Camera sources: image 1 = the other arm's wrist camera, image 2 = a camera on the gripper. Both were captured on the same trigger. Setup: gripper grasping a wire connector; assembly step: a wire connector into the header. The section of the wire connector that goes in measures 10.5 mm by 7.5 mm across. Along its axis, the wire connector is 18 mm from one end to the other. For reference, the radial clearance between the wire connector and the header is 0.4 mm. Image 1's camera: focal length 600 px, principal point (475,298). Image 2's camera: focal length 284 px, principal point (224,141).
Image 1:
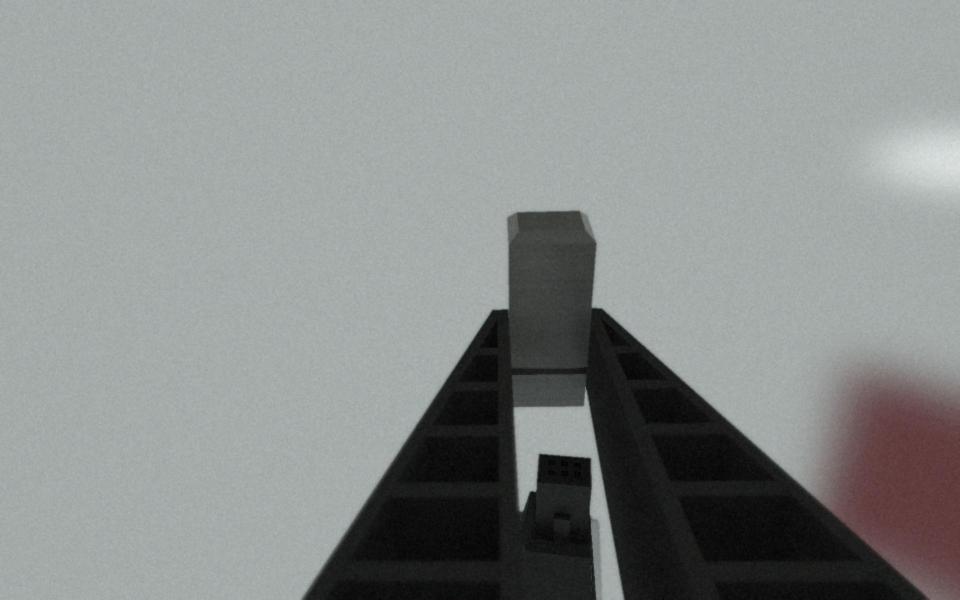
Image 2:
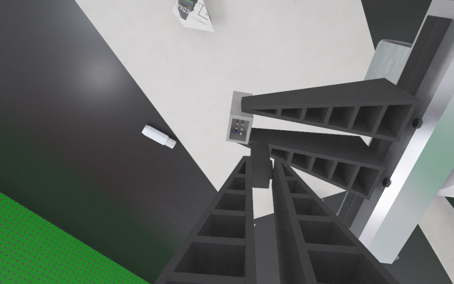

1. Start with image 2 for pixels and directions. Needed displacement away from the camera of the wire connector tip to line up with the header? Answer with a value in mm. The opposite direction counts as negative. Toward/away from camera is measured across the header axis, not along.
-5.1
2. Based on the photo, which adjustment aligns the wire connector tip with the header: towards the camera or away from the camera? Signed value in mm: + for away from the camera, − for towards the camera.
-5.1
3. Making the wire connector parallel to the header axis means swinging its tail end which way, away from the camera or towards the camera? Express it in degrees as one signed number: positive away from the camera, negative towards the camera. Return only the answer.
0
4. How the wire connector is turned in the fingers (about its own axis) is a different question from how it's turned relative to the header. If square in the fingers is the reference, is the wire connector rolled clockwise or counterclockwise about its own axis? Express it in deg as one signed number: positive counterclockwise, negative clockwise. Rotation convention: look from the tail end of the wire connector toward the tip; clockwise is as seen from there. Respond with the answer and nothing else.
0
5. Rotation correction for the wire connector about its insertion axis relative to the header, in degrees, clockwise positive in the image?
+7
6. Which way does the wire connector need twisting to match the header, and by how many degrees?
Clockwise, 7°
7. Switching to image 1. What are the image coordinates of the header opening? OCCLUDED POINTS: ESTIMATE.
(544,389)
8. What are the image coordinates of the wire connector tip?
(564,468)
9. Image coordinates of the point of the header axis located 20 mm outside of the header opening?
(542,460)
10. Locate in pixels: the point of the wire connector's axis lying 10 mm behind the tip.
(562,503)
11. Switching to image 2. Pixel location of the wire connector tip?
(258,152)
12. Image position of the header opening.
(239,130)
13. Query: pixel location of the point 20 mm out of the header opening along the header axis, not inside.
(237,151)
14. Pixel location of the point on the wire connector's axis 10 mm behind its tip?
(259,164)
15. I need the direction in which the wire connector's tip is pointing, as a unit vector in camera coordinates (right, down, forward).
[0.08, -0.48, 0.87]
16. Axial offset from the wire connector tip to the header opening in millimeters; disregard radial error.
11.7 mm
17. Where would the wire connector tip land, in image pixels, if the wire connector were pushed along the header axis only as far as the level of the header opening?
(258,139)
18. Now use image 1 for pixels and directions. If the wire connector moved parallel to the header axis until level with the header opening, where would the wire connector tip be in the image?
(567,424)
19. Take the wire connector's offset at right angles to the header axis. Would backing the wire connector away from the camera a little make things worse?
No
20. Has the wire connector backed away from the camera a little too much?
No
